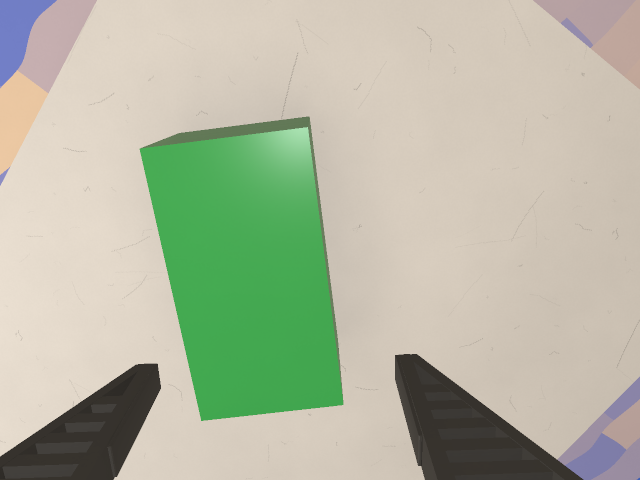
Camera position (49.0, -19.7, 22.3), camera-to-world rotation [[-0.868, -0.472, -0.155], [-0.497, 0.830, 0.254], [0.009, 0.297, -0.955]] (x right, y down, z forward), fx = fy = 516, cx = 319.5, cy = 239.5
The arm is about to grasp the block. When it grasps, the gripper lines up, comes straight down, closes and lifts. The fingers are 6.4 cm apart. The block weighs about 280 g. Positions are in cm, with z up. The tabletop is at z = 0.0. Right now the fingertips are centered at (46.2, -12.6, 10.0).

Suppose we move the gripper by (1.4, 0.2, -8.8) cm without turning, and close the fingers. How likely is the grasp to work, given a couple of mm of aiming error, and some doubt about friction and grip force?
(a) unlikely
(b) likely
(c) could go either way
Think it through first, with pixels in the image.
Open fingertips: (186, 252) and (334, 247)
Their height above the table: 1.2 cm
Way in: clear.
The fingers overlap it by 4.0 cm from their tips.
Width at the pads: 5.6 cm
Once gripped, the pads press on it about 5° from head-on.
Weight: about 280 g
Center of mass: (257, 262), 0.1 cm horizontally from the middle of where it's gripped
The pads can hold that.
Answer: b

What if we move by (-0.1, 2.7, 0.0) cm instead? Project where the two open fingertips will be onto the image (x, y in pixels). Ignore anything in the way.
(123, 448) and (347, 440)

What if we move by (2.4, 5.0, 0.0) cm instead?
(12, 471) and (233, 463)

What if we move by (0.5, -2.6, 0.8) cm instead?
(176, 301) and (439, 291)

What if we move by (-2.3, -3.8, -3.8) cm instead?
(305, 254) and (499, 247)

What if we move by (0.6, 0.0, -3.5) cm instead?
(174, 311) and (365, 304)

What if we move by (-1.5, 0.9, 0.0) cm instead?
(195, 422) and (423, 414)

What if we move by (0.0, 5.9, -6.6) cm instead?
(146, 395) and (297, 390)

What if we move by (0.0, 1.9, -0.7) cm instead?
(139, 411) and (358, 403)
